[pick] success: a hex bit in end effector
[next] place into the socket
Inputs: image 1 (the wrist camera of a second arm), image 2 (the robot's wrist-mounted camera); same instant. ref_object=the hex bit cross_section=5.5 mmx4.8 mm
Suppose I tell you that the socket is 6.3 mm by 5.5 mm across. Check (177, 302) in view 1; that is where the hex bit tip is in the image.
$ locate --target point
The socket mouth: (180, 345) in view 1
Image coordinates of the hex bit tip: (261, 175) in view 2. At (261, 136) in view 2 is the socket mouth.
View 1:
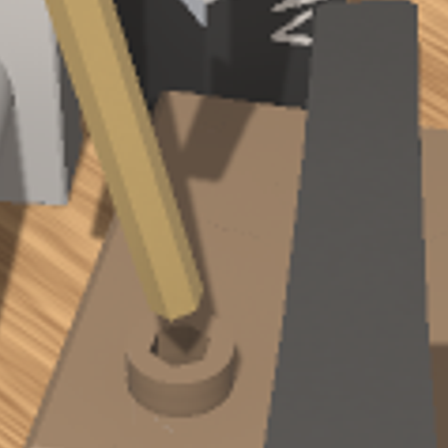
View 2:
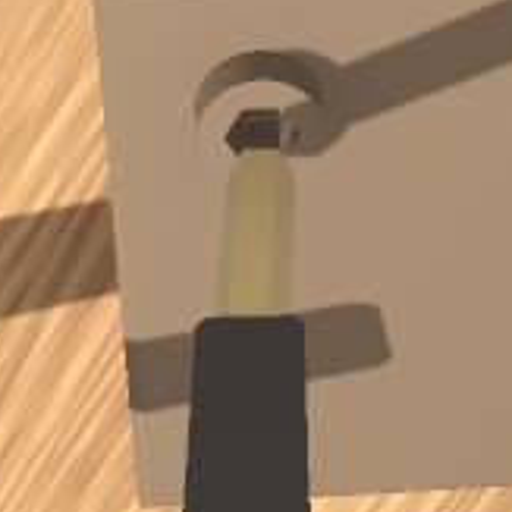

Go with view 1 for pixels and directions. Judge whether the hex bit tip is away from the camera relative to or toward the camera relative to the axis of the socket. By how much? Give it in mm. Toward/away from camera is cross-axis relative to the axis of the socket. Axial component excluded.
toward, 0.3 mm
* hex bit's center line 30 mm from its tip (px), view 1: (98, 59)
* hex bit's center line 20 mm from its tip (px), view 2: (254, 273)

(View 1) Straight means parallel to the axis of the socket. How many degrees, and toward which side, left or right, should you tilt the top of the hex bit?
12 degrees, right

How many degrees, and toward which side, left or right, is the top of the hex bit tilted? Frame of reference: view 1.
12 degrees, left
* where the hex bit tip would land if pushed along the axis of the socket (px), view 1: (178, 347)

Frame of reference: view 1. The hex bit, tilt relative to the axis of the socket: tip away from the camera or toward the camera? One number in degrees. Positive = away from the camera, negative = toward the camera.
1
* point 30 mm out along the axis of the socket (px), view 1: (175, 103)
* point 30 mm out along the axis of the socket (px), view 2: (280, 354)
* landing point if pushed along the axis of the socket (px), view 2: (258, 135)

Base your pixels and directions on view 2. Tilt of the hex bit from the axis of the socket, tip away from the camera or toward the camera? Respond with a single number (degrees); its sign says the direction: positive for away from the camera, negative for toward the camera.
12

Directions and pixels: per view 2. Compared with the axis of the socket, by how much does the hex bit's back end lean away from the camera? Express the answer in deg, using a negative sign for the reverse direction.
-12
